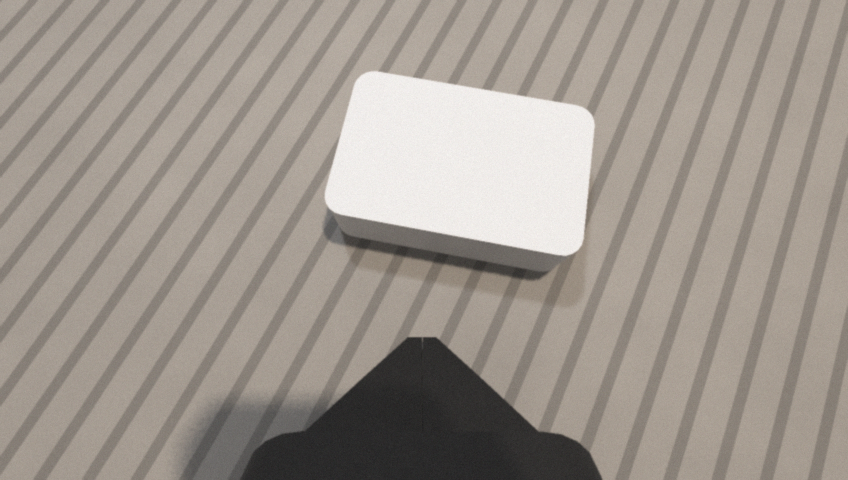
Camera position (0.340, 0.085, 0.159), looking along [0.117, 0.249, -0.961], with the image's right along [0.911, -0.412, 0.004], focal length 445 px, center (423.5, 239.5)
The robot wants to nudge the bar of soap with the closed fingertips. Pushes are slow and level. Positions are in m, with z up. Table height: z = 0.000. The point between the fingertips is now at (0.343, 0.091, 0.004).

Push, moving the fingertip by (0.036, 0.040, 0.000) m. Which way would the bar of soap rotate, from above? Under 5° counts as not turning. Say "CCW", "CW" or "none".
CCW

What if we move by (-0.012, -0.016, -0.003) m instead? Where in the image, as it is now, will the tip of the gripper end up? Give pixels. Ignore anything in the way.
(410, 406)
